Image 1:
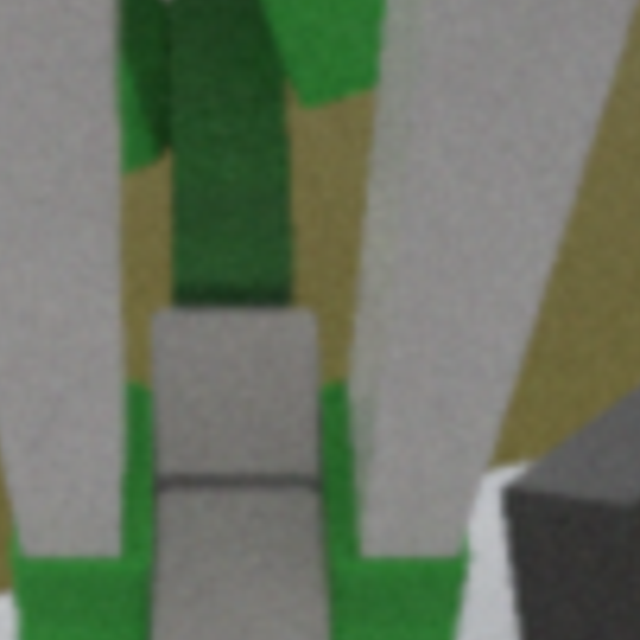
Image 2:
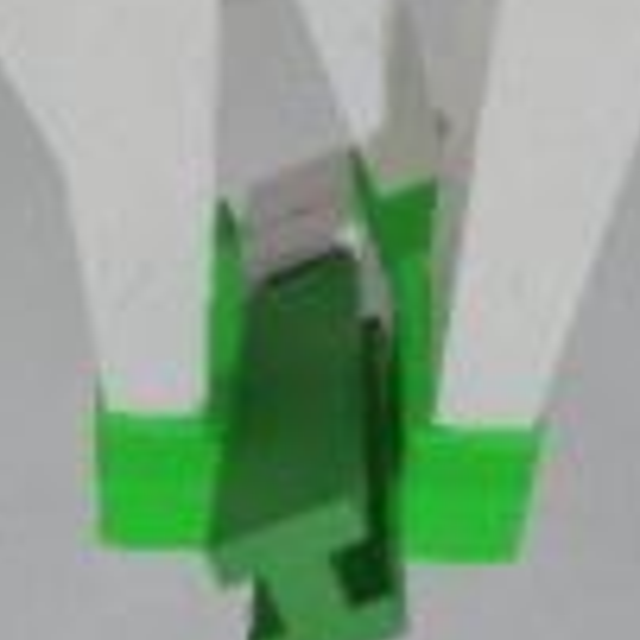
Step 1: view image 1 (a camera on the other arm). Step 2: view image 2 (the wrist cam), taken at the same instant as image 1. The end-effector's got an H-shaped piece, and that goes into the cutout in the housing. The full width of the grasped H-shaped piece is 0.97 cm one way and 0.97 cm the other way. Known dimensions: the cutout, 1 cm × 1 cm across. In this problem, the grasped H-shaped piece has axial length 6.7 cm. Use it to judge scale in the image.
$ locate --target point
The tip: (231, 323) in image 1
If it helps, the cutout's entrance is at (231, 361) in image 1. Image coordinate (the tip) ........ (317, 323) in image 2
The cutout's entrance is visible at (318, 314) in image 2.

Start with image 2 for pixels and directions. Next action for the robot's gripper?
It's lined up and straight, so slide it straight in.

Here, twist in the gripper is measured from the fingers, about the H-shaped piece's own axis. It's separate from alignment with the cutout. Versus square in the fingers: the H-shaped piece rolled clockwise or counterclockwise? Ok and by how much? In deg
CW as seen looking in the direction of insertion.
25° counterclockwise

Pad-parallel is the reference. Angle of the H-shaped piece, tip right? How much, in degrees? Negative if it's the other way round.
2
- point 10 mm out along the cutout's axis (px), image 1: (230, 260)
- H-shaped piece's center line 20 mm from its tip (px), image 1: (227, 128)
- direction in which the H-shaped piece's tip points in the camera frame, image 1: [0.00, 0.90, -0.43]
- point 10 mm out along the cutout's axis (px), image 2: (317, 342)
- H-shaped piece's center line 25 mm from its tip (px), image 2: (314, 401)
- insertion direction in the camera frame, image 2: [0.05, -0.36, 0.93]
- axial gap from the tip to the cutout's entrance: 3.7 mm
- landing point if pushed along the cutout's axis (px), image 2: (318, 313)
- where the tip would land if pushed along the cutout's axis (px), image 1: (232, 360)
